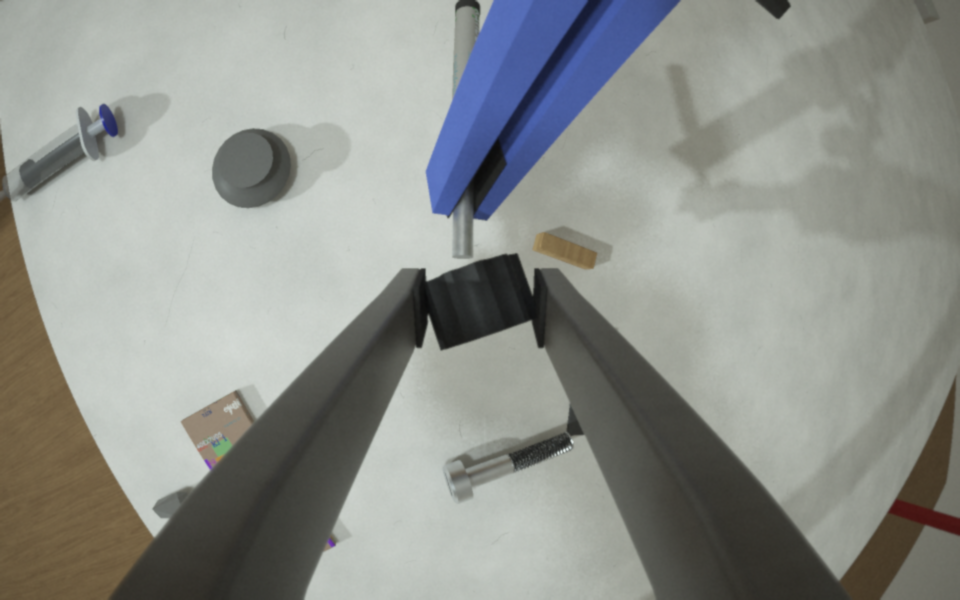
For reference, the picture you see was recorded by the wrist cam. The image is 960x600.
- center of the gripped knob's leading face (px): (468, 271)
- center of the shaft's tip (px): (462, 257)
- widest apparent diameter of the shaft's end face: 21 px
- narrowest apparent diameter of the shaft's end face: 4 px
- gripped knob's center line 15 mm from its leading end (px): (487, 324)
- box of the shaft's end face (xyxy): [451, 255, 473, 259]
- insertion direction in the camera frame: [0.01, -1.00, 0.09]
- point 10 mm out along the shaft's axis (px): (462, 292)
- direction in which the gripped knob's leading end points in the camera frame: [-0.32, -0.94, 0.06]
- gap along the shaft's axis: 4.7 mm
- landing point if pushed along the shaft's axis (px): (469, 253)
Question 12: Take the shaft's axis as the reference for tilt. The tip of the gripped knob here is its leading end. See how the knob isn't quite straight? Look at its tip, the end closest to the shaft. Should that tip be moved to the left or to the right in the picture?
Right
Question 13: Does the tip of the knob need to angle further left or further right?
Further right
